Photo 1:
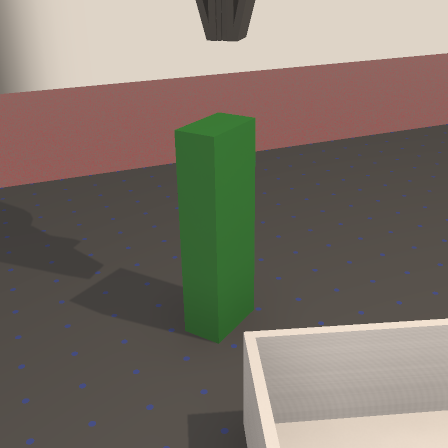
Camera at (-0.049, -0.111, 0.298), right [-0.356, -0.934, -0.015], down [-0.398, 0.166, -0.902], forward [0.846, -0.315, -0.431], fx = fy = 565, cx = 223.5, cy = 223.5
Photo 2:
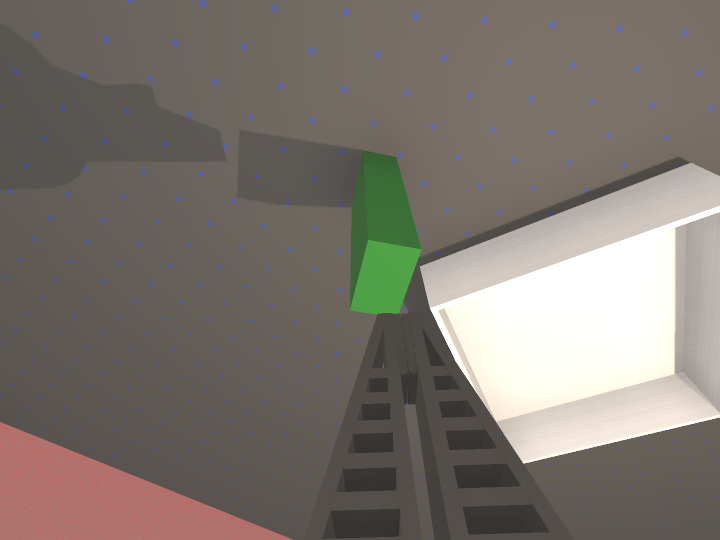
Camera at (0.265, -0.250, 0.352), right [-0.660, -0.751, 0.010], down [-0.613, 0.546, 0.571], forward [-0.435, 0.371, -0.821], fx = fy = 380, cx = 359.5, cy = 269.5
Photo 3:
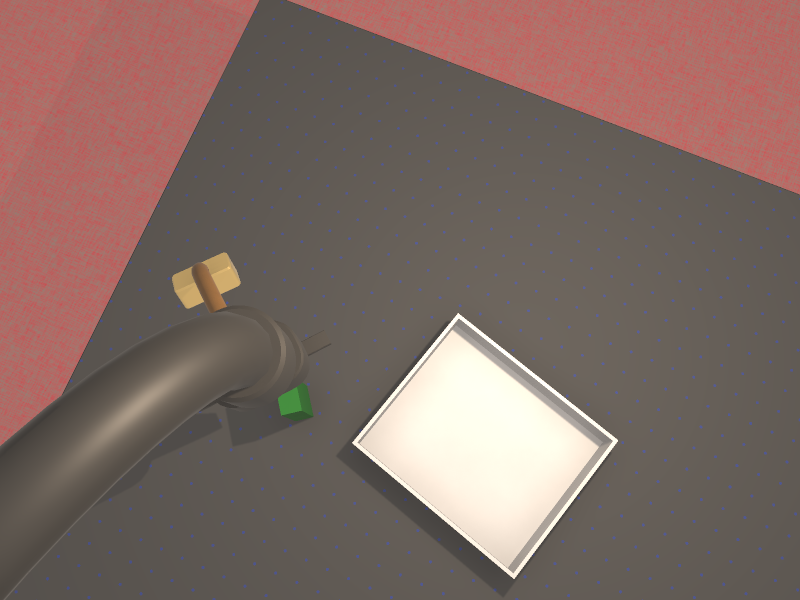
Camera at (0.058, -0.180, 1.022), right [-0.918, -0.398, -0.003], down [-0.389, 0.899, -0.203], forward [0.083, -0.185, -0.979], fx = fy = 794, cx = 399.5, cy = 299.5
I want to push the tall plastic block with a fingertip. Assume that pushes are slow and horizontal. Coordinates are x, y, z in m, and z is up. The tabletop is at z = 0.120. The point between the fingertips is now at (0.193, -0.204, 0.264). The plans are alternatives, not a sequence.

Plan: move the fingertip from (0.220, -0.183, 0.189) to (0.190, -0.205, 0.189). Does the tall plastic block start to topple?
Yes

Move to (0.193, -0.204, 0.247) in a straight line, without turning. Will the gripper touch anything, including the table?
No.

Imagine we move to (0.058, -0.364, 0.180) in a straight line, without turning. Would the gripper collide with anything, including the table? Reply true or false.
false

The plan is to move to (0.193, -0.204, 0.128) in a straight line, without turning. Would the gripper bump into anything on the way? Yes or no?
Yes
